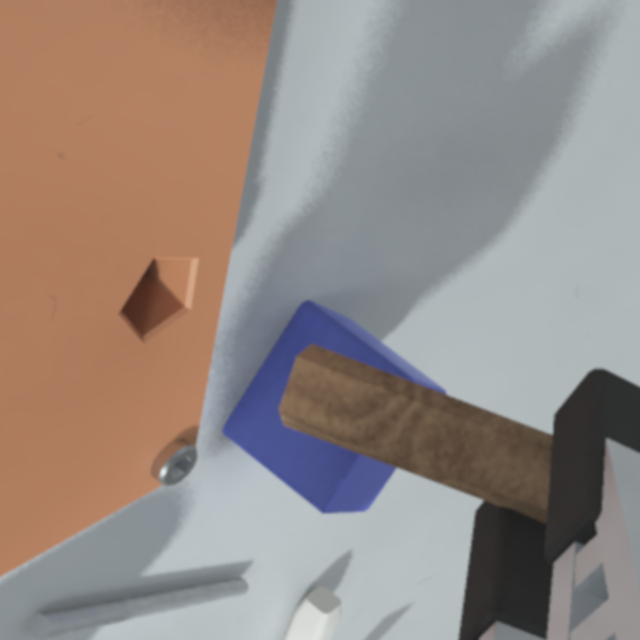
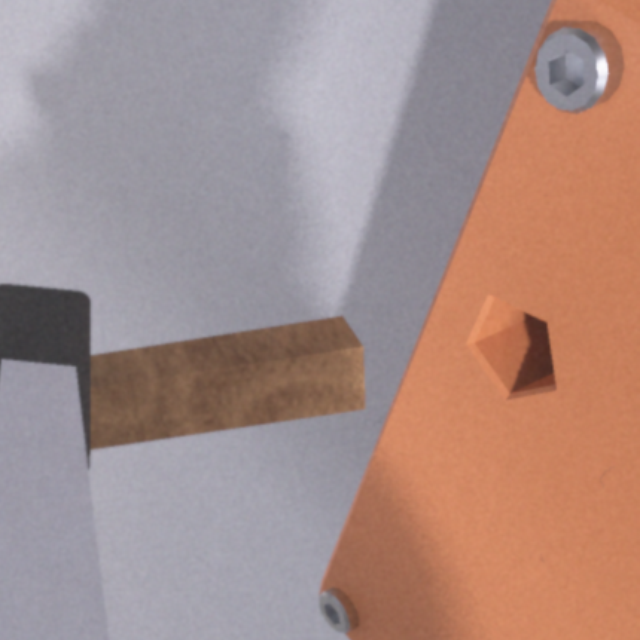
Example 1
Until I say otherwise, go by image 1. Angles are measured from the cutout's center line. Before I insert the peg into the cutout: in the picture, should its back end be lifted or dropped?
Dropped

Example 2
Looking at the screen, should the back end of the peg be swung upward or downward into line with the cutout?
downward

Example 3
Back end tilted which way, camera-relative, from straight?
Away from the camera.

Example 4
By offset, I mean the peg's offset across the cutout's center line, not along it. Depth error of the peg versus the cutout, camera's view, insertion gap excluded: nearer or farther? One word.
farther

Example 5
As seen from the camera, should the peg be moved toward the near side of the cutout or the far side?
near

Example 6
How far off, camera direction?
4 mm too far from the camera.
